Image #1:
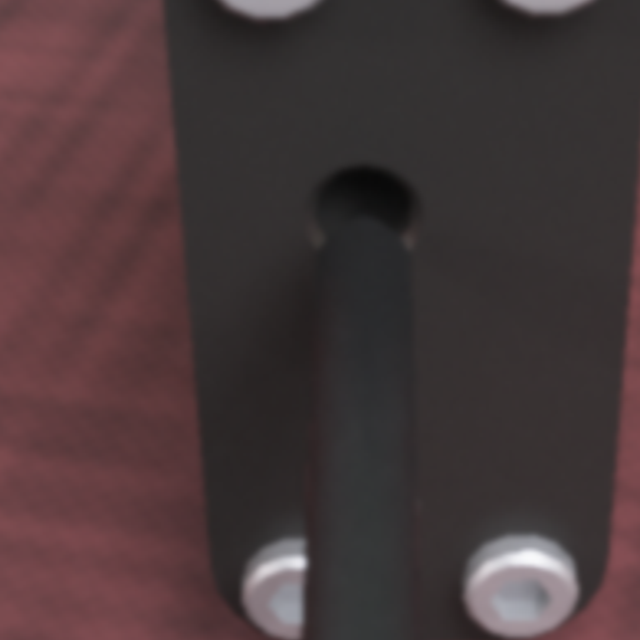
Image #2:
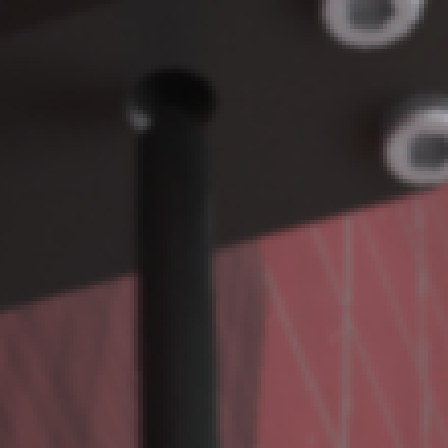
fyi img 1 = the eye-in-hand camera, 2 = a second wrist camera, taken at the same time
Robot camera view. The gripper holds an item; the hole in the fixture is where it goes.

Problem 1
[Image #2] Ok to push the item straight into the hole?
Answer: Yes. It's lined up and straight, so guide it straight in.
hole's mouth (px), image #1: [363, 217]
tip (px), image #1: [364, 233]
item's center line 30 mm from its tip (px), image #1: [361, 609]
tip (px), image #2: [171, 117]
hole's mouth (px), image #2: [171, 102]
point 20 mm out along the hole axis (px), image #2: [177, 306]
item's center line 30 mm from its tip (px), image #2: [179, 440]
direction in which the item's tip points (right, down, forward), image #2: [0.00, -0.64, 0.77]
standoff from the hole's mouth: 2 mm
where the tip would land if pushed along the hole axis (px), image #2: [170, 102]
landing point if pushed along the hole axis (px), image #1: [363, 217]
